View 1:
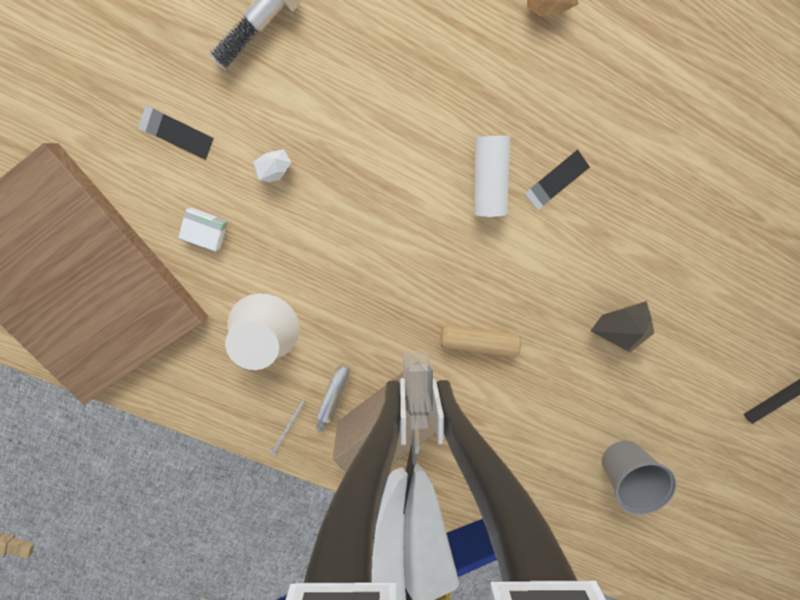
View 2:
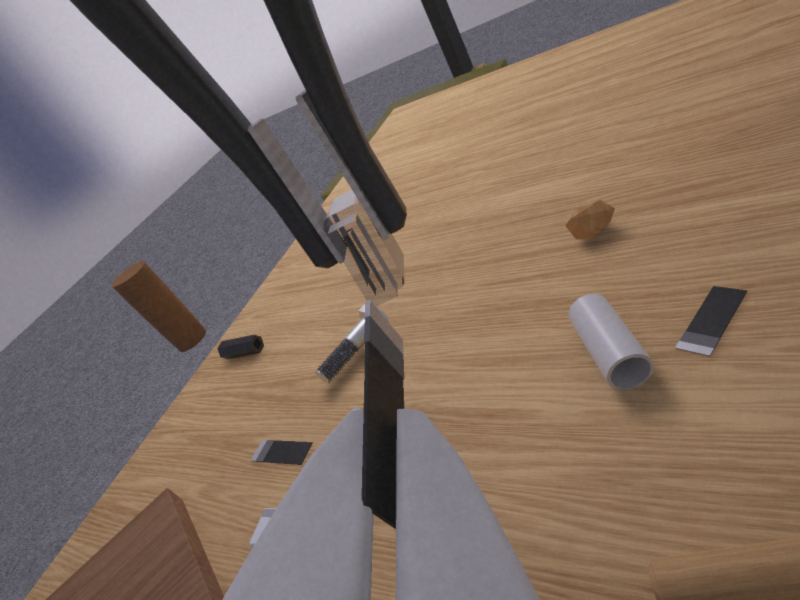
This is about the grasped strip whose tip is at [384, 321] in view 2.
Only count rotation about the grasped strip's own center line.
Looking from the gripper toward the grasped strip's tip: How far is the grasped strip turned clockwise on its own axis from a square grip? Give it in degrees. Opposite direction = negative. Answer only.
-27
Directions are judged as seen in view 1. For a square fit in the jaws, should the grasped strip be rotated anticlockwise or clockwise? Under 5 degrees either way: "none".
anticlockwise
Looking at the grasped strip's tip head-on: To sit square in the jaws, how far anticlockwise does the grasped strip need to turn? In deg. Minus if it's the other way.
27
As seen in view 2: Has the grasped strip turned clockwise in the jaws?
no
